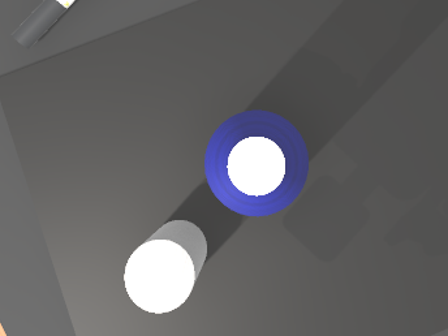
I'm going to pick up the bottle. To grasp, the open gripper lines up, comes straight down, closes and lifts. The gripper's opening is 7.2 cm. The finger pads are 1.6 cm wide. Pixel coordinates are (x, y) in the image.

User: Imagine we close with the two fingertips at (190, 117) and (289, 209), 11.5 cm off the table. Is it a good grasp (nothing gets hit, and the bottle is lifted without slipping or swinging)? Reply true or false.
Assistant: true
